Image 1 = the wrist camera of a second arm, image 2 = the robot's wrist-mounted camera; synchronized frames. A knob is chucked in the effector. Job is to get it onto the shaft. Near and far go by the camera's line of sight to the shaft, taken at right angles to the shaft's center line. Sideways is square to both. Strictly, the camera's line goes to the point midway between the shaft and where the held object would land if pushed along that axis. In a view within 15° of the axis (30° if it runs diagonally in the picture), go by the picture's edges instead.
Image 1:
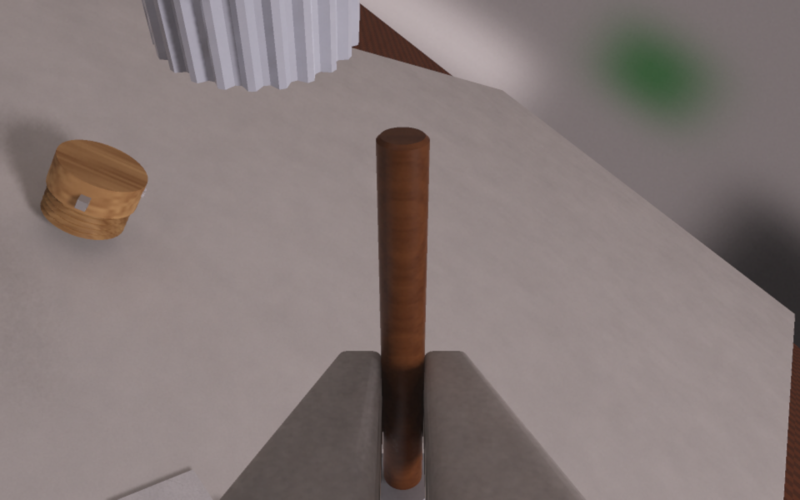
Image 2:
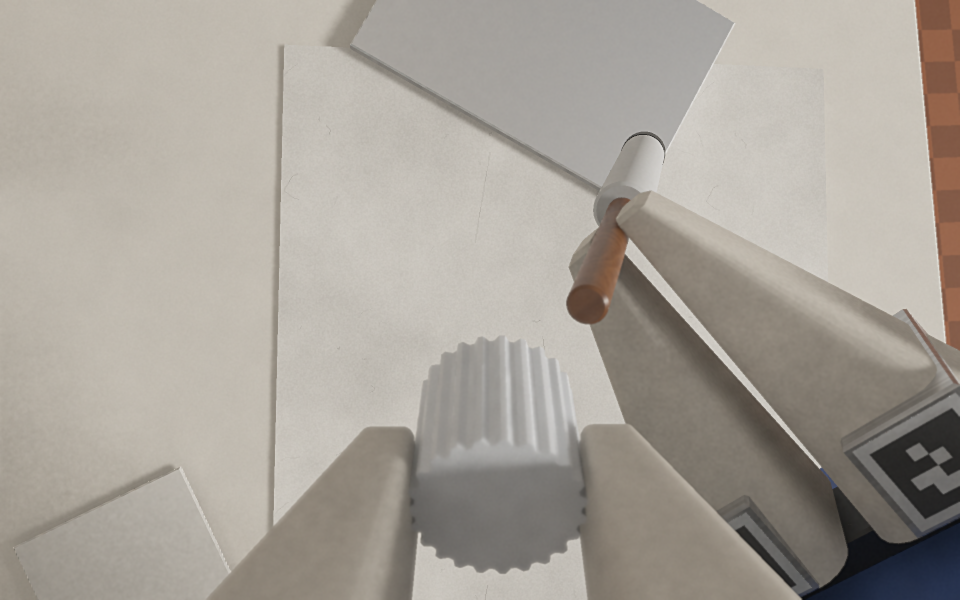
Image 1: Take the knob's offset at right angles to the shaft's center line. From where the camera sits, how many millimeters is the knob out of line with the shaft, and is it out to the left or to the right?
12.2 mm, to the left
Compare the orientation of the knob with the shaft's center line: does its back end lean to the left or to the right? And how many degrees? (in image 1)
2 degrees right
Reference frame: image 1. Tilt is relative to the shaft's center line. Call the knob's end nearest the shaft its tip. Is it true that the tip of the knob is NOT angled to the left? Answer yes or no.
no
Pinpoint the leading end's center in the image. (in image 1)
(258, 31)
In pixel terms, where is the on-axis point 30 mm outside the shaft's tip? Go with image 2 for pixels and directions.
(540, 430)
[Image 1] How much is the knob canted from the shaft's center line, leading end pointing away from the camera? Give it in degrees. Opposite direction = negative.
17
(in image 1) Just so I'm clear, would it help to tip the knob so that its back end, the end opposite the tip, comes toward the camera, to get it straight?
No
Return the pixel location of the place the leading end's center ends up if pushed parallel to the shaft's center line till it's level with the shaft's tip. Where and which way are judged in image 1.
(270, 136)
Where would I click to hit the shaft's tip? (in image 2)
(586, 305)
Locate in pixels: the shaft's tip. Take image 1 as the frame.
(402, 135)
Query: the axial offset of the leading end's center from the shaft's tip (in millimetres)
9.5
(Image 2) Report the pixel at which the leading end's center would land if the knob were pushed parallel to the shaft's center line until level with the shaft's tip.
(514, 364)
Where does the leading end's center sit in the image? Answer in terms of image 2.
(496, 399)
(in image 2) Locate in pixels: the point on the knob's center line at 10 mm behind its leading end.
(497, 458)
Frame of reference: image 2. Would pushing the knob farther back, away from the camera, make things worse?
Yes
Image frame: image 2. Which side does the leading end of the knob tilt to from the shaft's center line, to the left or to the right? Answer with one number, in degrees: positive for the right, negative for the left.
-16
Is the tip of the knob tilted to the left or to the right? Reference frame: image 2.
The tip is tilted to the left.
